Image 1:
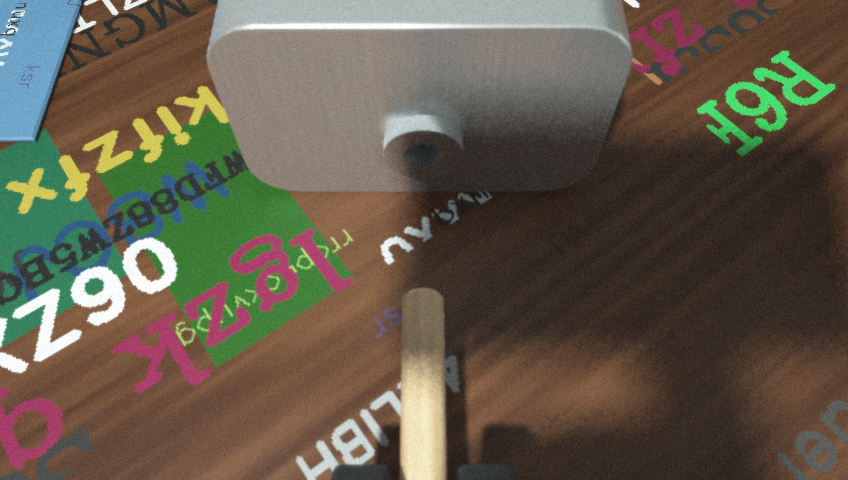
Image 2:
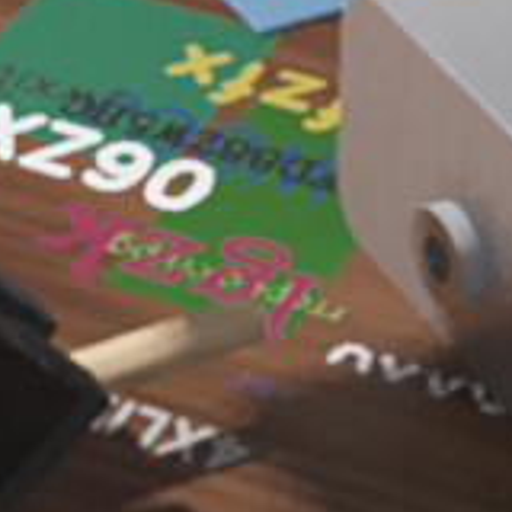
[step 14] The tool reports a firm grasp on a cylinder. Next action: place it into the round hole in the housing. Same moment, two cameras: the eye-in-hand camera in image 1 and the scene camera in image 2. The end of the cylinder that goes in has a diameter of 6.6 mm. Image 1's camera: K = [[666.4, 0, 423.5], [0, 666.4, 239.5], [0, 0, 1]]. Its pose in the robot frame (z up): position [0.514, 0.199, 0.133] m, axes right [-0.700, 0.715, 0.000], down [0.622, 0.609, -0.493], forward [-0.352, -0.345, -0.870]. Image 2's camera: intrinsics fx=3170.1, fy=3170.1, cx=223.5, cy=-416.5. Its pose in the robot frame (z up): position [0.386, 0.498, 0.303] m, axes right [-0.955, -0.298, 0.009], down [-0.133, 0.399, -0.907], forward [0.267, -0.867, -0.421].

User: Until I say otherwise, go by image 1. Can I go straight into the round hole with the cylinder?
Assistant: Yes. It's lined up and straight, so guide it straight in.
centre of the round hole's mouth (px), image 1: (423, 155)
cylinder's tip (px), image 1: (422, 293)
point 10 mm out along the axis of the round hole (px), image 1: (423, 202)
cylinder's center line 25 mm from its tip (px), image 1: (423, 454)
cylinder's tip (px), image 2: (260, 315)
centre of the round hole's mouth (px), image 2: (436, 259)
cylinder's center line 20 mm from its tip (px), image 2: (126, 362)
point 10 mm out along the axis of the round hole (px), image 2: (373, 279)
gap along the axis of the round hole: 27 mm
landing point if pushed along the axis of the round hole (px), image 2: (436, 259)
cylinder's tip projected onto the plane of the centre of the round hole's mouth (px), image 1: (422, 156)
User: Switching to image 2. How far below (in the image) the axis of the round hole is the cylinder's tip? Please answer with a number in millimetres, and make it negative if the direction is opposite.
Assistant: 0
